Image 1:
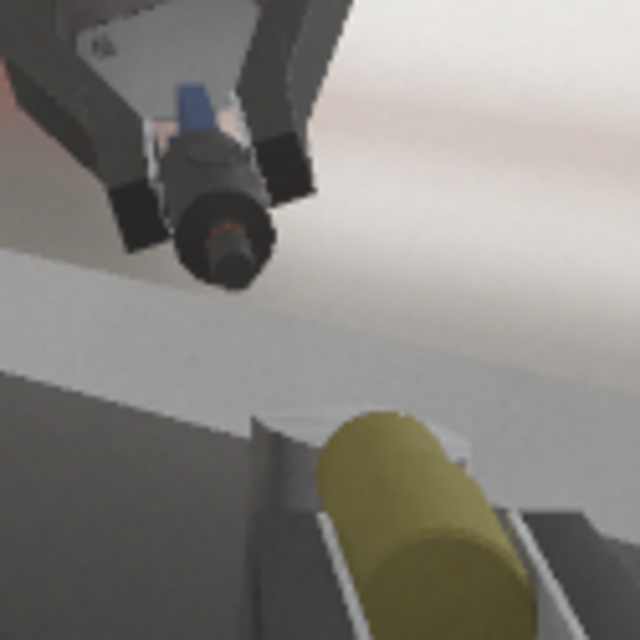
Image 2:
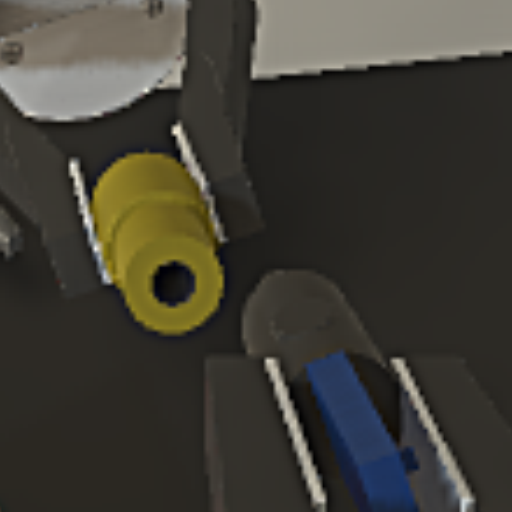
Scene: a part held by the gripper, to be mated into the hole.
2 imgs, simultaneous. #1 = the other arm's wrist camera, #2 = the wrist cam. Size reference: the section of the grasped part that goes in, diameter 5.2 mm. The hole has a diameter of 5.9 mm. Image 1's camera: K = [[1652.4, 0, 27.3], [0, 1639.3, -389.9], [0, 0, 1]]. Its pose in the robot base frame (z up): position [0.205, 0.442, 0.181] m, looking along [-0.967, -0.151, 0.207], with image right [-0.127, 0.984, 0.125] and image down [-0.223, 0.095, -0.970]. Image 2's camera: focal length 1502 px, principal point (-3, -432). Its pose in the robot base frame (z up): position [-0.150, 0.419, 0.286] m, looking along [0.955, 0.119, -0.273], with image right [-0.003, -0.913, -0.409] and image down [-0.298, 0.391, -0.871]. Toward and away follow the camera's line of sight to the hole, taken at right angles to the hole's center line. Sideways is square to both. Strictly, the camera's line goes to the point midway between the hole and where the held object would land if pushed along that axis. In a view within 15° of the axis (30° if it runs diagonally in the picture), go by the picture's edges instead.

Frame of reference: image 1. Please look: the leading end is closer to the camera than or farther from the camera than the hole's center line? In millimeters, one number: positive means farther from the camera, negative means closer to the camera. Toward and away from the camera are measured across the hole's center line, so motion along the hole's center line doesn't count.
-13

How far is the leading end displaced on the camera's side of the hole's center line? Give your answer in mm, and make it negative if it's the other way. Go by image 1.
+13

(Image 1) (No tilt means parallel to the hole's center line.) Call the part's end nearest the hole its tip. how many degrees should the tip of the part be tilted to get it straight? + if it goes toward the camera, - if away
+4°

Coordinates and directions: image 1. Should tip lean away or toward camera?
toward
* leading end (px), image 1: (235, 272)
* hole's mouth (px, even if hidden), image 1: (382, 476)
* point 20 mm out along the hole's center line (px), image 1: (343, 382)
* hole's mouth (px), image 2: (173, 283)
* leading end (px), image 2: (278, 291)
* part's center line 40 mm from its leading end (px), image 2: (379, 483)
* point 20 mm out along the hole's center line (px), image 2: (201, 365)
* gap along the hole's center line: 27 mm
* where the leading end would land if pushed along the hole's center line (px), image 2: (229, 190)
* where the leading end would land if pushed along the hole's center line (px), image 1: (271, 383)

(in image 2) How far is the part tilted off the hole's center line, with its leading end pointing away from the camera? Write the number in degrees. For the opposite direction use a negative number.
+4

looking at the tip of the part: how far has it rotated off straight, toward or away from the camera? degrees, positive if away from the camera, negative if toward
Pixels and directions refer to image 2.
+4°
